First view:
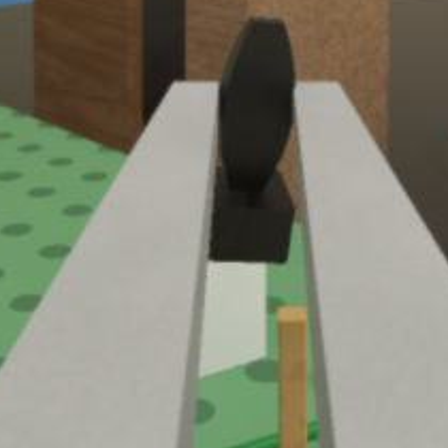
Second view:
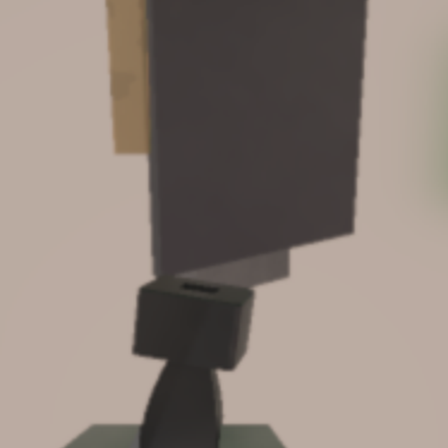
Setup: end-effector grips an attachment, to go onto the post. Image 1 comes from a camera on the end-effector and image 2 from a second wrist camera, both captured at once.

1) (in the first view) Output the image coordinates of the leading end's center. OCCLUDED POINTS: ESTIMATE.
[237, 240]
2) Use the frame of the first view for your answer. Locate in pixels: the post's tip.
[292, 314]
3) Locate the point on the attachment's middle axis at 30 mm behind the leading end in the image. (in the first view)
[260, 71]
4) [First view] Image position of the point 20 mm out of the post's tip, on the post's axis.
[292, 205]
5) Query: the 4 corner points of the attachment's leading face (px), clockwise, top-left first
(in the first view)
[189, 216], [272, 220], [288, 265], [198, 262]
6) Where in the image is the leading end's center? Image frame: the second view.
[199, 288]
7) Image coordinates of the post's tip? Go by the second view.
[132, 152]
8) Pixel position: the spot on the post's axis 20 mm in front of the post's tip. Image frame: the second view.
[139, 287]
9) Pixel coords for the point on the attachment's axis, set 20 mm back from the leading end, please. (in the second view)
[184, 417]
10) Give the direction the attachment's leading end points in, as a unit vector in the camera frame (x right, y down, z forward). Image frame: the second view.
[0.14, -0.93, -0.34]
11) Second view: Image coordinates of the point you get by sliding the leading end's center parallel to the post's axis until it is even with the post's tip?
[197, 160]
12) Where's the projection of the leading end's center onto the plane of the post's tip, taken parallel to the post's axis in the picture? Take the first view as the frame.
[237, 341]
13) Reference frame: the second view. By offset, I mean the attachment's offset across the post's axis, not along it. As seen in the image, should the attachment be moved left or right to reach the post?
Left
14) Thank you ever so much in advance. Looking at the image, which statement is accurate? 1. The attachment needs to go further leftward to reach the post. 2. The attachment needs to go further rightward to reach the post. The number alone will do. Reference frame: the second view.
1
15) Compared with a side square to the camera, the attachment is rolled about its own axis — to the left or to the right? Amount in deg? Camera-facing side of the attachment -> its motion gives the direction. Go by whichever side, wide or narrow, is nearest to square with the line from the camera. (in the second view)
left, 10 degrees
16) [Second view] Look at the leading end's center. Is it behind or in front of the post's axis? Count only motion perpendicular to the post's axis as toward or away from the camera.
in front
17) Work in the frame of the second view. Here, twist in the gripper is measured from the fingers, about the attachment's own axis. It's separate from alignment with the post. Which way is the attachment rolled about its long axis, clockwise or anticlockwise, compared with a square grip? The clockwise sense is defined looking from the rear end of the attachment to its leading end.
anticlockwise
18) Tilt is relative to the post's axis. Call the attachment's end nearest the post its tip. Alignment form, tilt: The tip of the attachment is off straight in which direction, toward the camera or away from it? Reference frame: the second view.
The tip is off straight by 5° away from the camera.
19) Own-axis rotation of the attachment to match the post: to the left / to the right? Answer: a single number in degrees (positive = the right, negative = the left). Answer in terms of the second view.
10
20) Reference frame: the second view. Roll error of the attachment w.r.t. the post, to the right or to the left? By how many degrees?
left, 10 degrees
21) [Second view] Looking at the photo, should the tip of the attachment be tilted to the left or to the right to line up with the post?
To the left.
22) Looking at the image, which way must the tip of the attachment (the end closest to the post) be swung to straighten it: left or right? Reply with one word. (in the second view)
left
